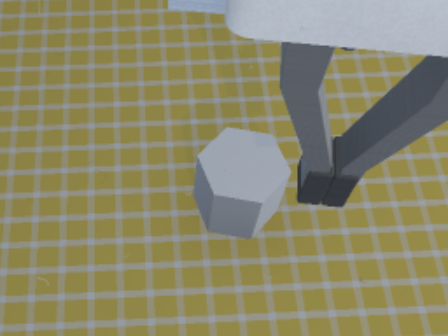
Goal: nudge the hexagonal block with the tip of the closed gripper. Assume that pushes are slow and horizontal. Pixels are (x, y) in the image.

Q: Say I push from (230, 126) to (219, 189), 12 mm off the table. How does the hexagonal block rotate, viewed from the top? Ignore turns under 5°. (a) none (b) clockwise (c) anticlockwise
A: c
